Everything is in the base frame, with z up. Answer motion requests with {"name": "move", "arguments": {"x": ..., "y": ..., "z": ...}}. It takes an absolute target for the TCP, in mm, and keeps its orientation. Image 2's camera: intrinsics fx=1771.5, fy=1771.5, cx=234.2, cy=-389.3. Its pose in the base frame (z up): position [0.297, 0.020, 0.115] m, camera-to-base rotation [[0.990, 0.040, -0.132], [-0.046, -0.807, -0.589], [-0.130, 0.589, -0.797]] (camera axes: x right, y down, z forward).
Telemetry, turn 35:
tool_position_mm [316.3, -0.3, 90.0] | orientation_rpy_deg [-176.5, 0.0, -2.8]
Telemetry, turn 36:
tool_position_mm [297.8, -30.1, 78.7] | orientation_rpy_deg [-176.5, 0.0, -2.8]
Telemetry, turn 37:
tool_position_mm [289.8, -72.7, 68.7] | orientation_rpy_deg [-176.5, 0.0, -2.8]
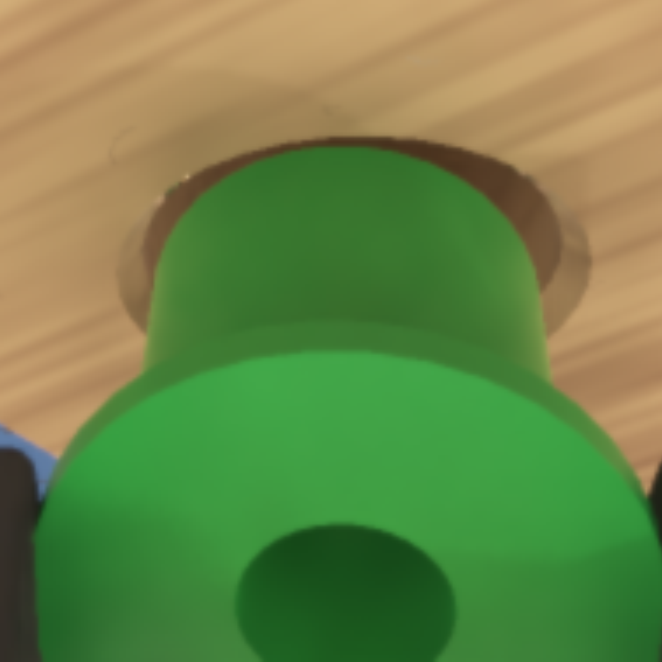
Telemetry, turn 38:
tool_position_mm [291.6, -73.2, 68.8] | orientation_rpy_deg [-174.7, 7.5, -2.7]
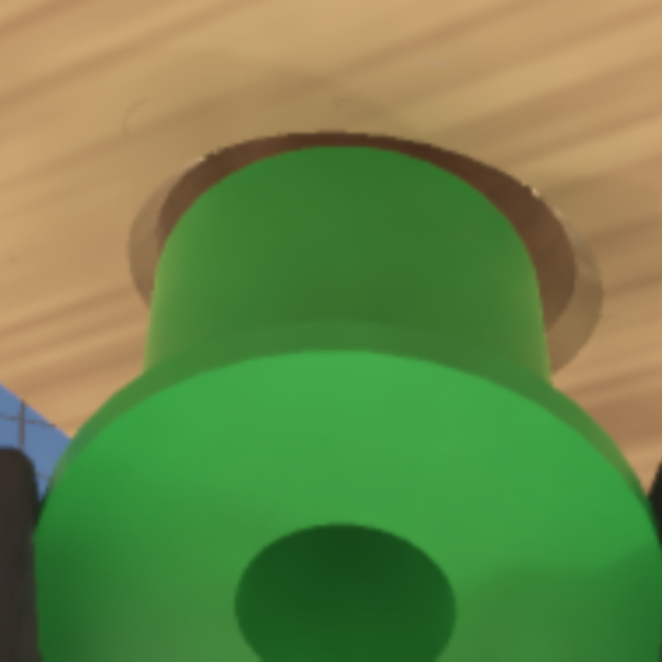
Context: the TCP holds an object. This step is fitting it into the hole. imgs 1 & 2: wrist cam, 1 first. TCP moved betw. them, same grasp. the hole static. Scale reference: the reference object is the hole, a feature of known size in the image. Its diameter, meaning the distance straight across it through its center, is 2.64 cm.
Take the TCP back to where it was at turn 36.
{"name": "move", "arguments": {"x": 297.8, "y": -30.1, "z": 78.7}}
